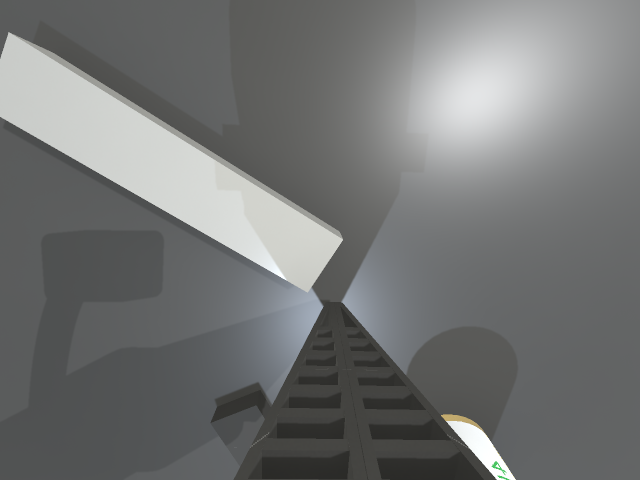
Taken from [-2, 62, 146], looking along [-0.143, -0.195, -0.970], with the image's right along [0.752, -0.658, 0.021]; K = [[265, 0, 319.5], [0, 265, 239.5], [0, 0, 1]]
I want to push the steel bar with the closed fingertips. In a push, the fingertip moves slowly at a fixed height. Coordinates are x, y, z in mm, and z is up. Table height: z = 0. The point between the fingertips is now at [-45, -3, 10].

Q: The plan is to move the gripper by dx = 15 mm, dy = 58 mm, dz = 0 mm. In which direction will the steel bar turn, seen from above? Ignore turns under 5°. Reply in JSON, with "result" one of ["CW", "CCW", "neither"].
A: {"result": "CCW"}

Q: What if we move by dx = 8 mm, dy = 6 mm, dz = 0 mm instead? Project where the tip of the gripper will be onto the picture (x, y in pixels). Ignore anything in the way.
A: [336, 298]

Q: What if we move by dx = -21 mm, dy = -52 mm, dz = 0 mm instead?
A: [362, 391]
